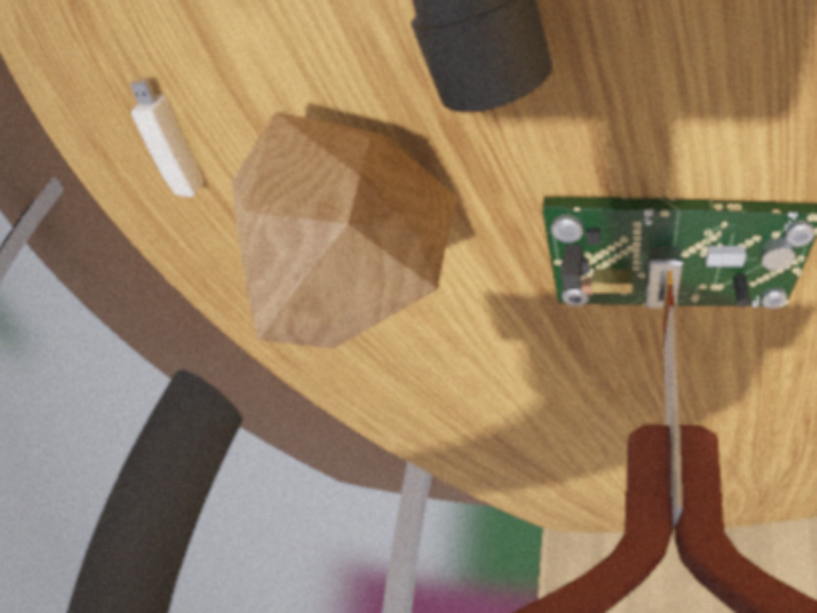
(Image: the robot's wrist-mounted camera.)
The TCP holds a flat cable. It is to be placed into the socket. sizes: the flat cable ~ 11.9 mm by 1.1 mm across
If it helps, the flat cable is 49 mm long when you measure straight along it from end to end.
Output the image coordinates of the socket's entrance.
(663, 287)
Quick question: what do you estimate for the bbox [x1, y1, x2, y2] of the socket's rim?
[658, 270, 669, 301]
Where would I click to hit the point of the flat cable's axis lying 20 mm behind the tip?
(670, 369)
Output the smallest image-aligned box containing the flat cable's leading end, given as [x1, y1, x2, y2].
[662, 270, 672, 311]
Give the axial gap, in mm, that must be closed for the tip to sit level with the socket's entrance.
10 mm
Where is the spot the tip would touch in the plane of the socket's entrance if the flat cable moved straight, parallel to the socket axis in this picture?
(665, 254)
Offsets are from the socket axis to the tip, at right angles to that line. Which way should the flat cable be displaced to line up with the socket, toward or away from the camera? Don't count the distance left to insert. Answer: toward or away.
away
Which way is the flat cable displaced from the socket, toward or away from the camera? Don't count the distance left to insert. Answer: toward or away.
toward
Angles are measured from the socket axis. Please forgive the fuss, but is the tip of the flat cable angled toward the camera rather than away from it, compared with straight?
No
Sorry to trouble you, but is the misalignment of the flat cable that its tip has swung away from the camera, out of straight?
Yes
